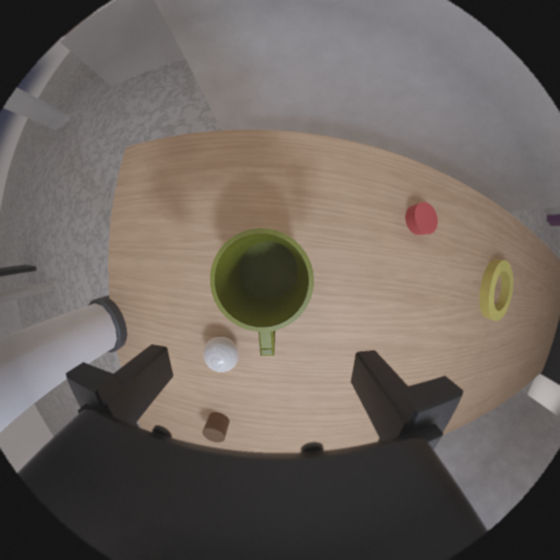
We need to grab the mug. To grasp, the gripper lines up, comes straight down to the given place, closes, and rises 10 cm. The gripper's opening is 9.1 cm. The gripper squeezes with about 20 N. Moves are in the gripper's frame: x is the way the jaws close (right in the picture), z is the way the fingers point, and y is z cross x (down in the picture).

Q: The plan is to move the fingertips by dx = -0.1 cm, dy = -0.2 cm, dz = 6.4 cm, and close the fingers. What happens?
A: It slips out as the fingers close.

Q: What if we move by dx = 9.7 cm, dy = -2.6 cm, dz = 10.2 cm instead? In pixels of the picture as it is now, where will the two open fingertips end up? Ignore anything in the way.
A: [324, 283] and [405, 283]

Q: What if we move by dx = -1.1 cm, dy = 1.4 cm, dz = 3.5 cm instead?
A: [185, 353] and [316, 358]

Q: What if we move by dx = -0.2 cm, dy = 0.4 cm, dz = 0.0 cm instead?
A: [171, 367] and [346, 374]

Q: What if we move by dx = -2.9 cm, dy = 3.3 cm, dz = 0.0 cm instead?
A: [145, 397] and [290, 417]

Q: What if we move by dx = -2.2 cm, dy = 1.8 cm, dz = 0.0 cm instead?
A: [148, 381] and [305, 397]

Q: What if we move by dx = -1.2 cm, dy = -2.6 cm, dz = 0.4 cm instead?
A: [149, 311] and [330, 316]

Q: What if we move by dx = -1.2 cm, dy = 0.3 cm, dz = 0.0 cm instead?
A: [155, 363] and [327, 374]

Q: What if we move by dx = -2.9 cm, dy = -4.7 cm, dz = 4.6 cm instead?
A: [162, 265] and [290, 264]
